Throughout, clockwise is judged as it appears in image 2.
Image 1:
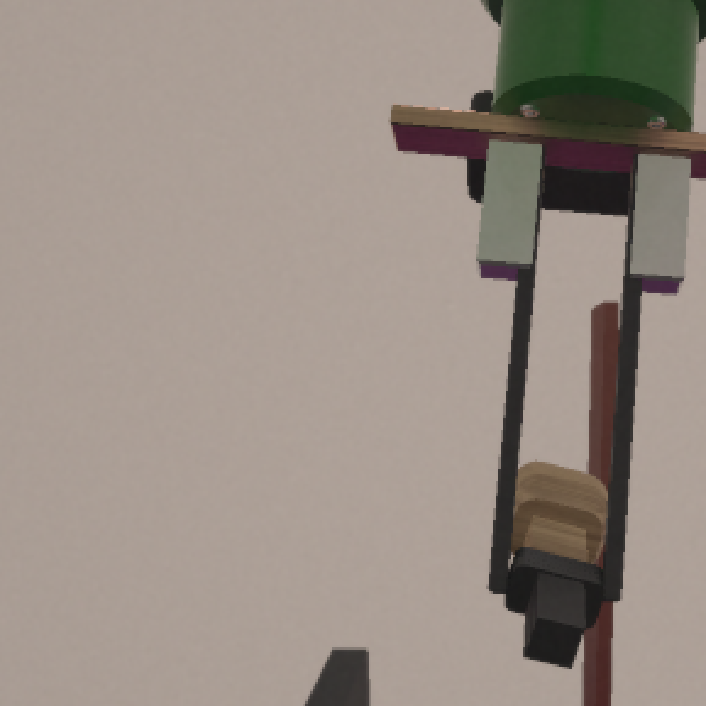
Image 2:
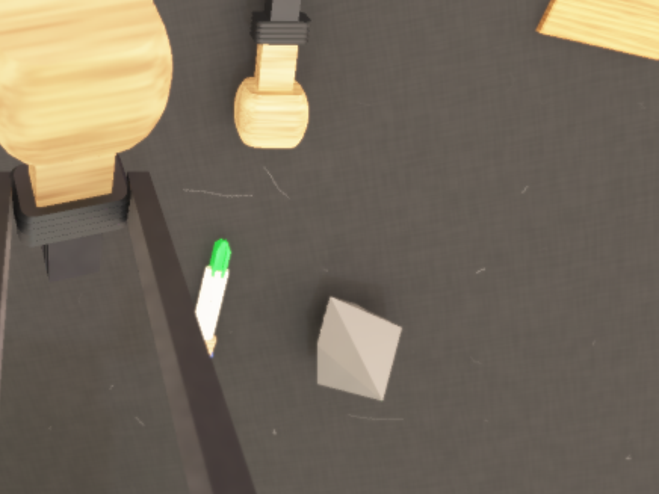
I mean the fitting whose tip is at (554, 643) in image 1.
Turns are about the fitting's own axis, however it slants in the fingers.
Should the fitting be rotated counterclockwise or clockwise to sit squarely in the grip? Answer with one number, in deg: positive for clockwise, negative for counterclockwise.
12
